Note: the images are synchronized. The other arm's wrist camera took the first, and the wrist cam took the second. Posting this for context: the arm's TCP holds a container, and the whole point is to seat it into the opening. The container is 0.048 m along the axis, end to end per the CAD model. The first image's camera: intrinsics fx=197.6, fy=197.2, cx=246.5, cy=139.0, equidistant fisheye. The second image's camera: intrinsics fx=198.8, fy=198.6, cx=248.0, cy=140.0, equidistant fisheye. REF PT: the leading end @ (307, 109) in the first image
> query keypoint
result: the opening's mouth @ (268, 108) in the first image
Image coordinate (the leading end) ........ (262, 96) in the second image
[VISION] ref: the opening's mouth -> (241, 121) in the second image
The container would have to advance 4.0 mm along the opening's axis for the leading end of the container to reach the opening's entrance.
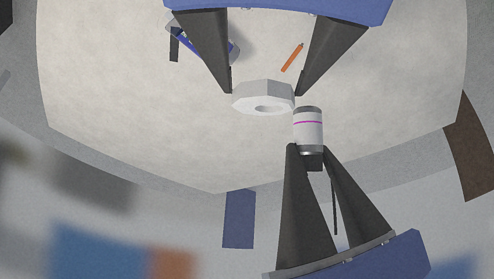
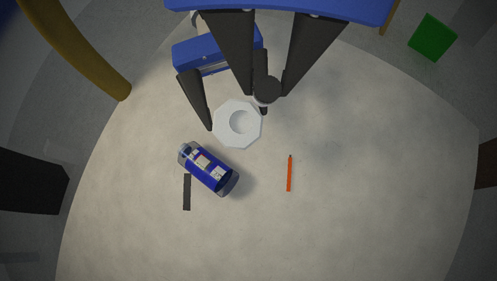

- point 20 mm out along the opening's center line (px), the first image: (268, 131)
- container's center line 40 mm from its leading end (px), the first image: (308, 160)
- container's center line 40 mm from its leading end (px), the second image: (267, 89)
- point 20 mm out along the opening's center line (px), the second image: (240, 122)
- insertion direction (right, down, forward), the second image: [-0.01, -0.10, 0.99]
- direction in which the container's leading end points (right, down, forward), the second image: [-0.02, -0.09, 1.00]
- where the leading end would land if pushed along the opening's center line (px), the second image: (262, 96)
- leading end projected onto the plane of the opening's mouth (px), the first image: (306, 104)
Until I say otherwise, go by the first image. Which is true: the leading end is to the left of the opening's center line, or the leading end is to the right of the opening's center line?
right
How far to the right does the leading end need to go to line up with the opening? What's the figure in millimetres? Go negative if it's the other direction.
-31.3
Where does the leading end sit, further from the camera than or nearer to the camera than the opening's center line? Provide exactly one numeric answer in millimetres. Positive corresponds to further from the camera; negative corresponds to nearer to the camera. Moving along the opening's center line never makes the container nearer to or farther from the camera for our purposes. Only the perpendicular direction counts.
-12.3
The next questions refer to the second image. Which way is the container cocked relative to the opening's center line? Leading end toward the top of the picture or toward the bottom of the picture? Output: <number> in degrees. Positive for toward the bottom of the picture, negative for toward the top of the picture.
0
